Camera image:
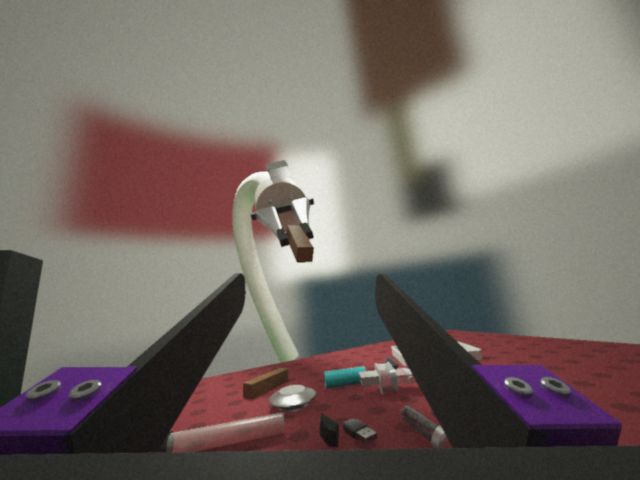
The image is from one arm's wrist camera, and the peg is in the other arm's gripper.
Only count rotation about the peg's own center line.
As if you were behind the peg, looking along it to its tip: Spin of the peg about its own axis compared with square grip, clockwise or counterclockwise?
counterclockwise
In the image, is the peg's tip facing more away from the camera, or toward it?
toward
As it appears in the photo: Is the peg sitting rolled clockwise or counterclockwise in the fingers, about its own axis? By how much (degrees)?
clockwise, 17 degrees
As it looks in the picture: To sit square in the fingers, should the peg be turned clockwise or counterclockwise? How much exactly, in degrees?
counterclockwise, 17 degrees
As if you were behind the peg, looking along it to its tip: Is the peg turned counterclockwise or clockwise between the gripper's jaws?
counterclockwise
